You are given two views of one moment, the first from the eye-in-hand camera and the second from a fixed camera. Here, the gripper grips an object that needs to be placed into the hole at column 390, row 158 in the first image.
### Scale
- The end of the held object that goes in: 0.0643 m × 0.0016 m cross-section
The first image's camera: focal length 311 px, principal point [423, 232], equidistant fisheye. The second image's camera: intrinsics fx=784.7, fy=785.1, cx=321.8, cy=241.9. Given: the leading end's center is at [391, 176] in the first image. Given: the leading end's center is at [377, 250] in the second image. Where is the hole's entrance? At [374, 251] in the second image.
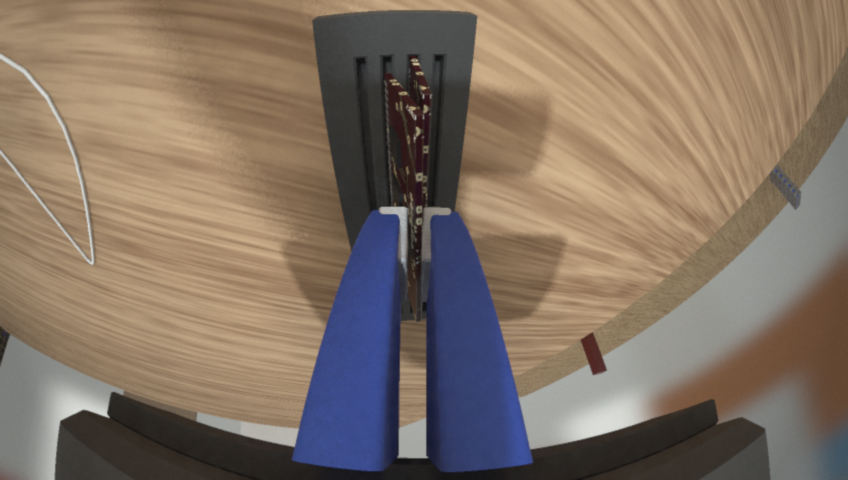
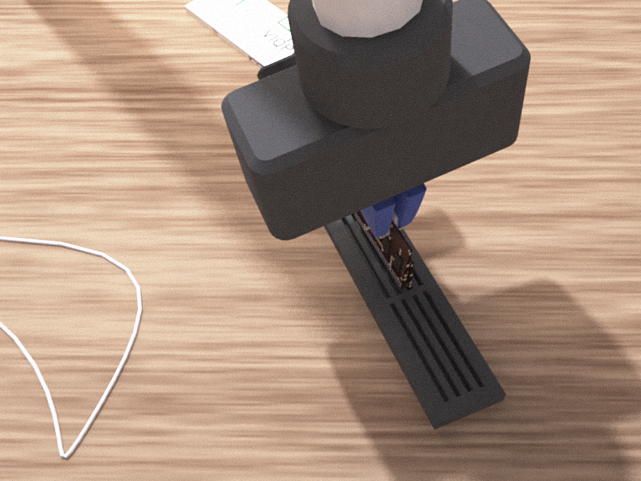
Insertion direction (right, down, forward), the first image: [-0.12, -0.73, 0.67]
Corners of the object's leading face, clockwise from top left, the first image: [384, 77], [390, 77], [398, 246], [394, 247]
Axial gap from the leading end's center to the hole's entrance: 4.8 mm
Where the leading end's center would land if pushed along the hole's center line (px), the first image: [391, 167]
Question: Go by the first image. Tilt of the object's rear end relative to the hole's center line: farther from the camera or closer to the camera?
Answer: Closer
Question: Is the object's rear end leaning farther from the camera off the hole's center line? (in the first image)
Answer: No
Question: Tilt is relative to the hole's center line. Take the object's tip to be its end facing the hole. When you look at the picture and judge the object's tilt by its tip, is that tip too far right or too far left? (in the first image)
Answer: The tip is too far left.
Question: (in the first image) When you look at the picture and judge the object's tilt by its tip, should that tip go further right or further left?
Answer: The tip should go further right.
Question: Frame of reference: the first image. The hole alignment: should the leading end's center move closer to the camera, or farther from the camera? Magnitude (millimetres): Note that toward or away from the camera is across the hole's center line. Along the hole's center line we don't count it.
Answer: Closer, 3.3 mm
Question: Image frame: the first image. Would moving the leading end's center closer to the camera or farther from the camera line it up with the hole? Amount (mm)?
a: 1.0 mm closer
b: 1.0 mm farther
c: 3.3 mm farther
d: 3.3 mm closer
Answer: d
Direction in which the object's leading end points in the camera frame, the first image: [-0.27, -0.66, 0.71]
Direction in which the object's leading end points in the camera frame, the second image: [-0.07, 0.70, 0.71]
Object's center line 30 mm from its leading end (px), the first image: [416, 242]
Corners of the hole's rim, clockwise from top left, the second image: [350, 213], [354, 211], [401, 292], [397, 293]
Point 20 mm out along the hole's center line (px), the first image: [394, 200]
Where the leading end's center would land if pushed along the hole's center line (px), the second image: [377, 255]
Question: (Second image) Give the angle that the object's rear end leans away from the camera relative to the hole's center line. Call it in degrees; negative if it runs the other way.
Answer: +8
